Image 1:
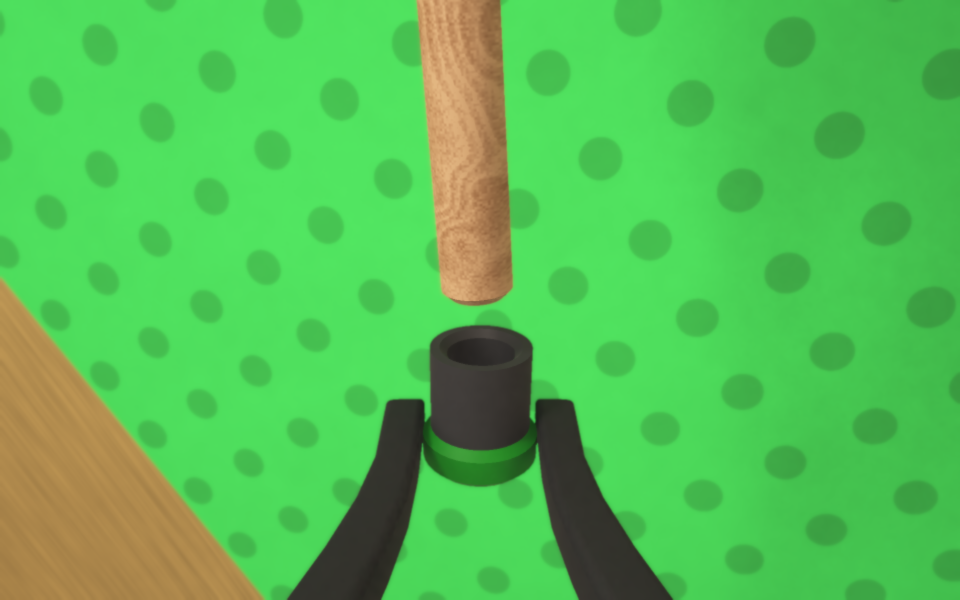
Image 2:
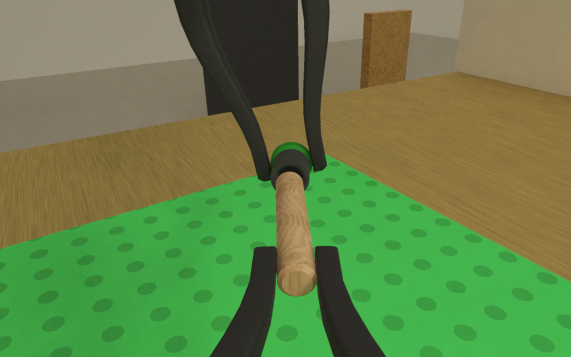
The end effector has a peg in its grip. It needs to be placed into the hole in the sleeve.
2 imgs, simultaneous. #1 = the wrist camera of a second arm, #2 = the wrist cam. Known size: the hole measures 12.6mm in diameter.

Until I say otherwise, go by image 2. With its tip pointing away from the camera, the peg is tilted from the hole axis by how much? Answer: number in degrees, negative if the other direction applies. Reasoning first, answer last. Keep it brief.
If it were straight, the peg would be seen about 25° from end-on
It's seen about 24° from end-on
Its tail end leans 25 - 24 = 1° closer to the camera, so its tip points farther from the camera
=> 1
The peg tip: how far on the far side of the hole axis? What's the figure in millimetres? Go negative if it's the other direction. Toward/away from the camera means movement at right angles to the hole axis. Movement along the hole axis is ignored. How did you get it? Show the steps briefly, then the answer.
Image 2: tip at (289, 182), hole at (290, 179)
Image 1: tip at (477, 295), hole at (481, 346)
Let g be the gap along the axis, d the offset away from image 2's camera, and s the offset to the right in image 2
s ≈ -0.2 mm
In image 2 it looks 1.8 mm out along the axis: 0.42 g + 0.91 d = 1.8
In image 1 it looks 8.7 mm out along the axis: 0.9 g + 0.42 d + 0.13 s = 8.7
Solving: g = 11.2 mm, d = -3.2 mm
=> -3.2
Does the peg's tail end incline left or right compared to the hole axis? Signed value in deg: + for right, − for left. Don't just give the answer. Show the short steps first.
Tip at (289, 182)
50 mm back along its center line: (294, 242)
If it were straight, that would be at (283, 243)
The difference has a component of 9.9 px right
At about 2.87 px/mm, that's 9.9 / 2.87 = 3.4 mm
Its tail end leans asin(3.4 / 50) = 4° that way, so its tip points left
=> 4
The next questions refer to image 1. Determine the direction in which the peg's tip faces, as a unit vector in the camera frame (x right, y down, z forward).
[0.06, 0.92, 0.38]
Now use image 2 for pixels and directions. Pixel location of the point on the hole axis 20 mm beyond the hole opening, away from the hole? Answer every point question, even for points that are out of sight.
(288, 197)
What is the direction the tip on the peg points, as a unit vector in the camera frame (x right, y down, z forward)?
[-0.02, -0.40, 0.91]
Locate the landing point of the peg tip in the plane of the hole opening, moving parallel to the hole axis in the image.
(290, 172)
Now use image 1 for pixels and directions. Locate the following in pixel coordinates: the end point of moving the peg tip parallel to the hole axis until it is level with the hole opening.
(477, 354)
